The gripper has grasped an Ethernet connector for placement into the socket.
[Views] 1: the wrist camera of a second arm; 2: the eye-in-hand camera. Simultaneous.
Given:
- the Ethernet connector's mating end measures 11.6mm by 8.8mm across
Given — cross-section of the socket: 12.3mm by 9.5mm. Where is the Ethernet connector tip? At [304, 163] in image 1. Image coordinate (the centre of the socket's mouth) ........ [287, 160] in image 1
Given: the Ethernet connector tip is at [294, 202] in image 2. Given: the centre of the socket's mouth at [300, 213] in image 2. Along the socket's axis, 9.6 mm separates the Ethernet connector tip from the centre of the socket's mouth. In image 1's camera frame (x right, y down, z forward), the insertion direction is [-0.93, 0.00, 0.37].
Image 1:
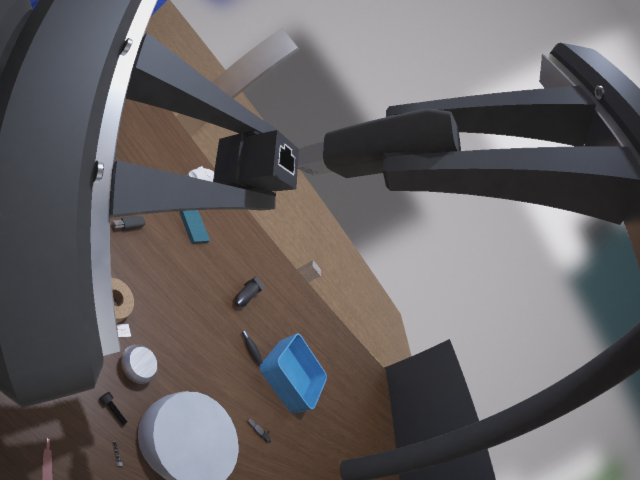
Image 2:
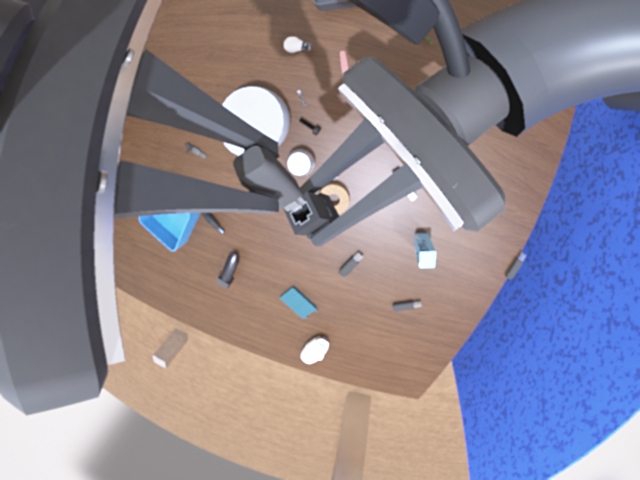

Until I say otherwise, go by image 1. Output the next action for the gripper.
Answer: Swing the Ethernet connector's tail end 5 degrees toward the bottom of the picture and 15 degrees away from the viewer, pivoting on its tip. Move the Ethernet connector 1.9 mm toward the top of the picture and 5.3 mm away from the viewer. Then push it straight in.
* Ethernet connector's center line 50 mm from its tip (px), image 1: [437, 137]
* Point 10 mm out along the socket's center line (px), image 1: [309, 157]
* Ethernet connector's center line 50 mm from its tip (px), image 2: [254, 166]
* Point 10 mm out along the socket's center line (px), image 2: [291, 211]
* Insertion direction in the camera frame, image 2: [0.47, 0.01, 0.88]
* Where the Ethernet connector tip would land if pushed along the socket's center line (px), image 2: [303, 204]
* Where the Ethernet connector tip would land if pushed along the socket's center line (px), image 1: [281, 166]
